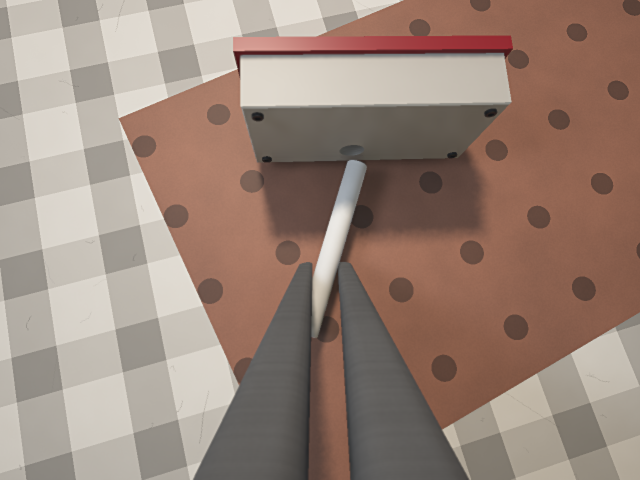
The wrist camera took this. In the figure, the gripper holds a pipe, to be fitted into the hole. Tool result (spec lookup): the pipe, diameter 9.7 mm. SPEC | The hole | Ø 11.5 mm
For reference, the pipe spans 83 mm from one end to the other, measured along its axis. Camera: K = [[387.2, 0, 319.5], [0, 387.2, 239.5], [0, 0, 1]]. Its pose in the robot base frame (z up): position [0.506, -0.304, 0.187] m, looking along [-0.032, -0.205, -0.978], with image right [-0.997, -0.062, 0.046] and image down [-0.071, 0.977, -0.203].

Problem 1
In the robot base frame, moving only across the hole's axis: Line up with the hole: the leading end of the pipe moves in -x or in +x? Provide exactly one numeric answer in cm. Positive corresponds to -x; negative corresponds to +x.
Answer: -0.31

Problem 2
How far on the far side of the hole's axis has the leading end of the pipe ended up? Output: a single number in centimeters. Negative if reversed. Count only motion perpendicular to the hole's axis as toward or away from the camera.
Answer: 0.71

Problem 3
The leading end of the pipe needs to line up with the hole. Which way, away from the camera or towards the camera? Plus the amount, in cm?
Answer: Towards, 0.71 cm

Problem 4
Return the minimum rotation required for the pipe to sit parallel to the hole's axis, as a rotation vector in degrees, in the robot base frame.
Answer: [2, 0, 19]

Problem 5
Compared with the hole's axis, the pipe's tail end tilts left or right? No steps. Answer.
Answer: Left

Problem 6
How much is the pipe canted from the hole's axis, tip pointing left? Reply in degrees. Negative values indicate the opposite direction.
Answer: -19

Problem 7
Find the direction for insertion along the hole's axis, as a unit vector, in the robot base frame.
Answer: [0.11, -0.99, 0.00]

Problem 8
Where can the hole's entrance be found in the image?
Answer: (351, 150)

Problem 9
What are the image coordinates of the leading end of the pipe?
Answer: (357, 164)

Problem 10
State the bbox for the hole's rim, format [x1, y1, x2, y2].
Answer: [339, 145, 364, 155]

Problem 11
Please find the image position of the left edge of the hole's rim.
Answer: (339, 151)

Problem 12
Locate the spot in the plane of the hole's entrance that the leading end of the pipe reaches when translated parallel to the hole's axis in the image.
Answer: (356, 156)

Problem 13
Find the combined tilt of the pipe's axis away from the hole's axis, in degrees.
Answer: 19 degrees
